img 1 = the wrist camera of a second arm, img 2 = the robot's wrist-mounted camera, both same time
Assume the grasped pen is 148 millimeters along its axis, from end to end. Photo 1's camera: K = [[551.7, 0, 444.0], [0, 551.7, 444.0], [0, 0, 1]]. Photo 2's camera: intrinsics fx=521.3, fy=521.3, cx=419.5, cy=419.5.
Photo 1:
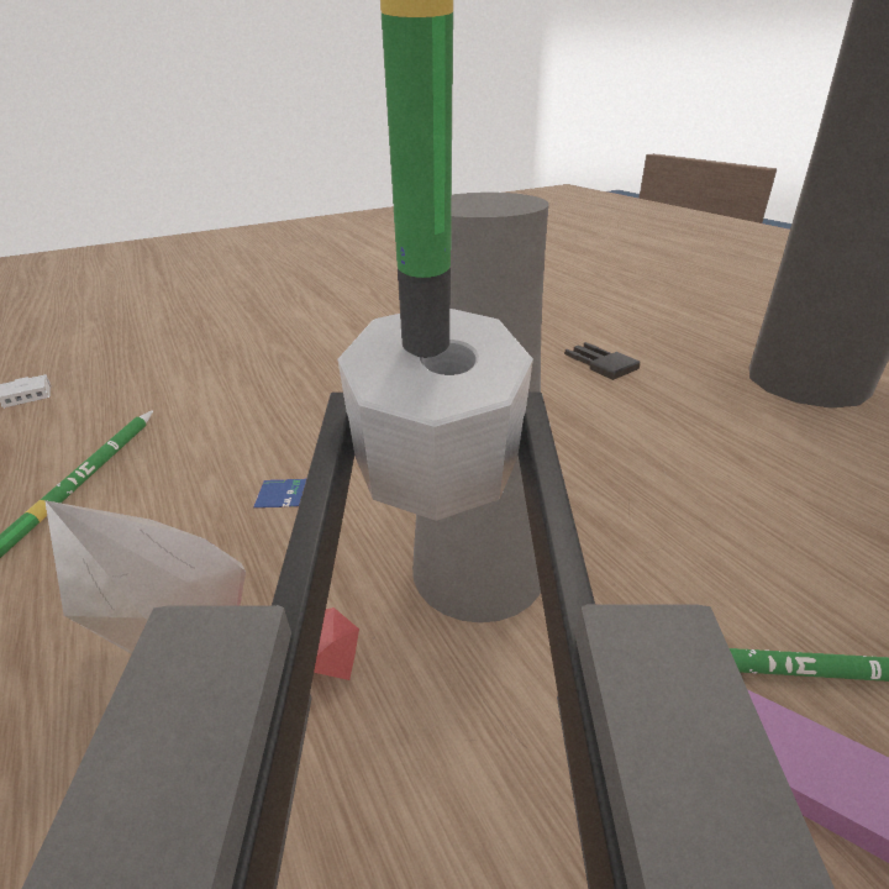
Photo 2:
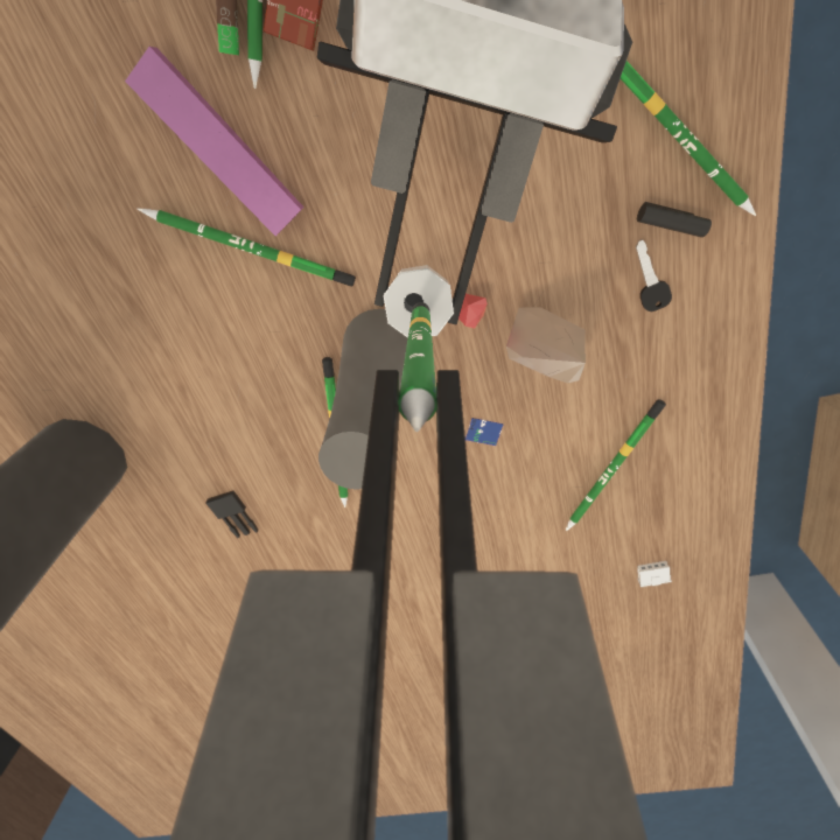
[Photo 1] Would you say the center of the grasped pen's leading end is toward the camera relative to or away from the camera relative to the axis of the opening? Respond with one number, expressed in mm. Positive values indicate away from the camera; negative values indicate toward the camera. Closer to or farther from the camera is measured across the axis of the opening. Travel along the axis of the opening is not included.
2.5

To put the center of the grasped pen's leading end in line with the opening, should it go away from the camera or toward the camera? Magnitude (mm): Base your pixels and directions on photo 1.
2.5 mm toward
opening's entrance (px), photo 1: [449, 356]
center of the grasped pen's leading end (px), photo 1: [426, 347]
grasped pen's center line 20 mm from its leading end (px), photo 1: [422, 229]
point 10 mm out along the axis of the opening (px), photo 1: [449, 302]
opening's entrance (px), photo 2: [413, 303]
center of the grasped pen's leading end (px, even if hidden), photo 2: [420, 310]
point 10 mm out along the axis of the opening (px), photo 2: [413, 306]
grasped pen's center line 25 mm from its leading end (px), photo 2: [420, 319]
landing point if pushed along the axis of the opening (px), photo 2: [420, 310]
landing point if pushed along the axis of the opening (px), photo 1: [426, 347]

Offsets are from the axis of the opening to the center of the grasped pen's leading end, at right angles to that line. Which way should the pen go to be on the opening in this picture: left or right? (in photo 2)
left

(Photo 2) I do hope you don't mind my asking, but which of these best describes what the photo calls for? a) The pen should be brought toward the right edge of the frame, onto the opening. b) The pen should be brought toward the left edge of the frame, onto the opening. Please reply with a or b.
b
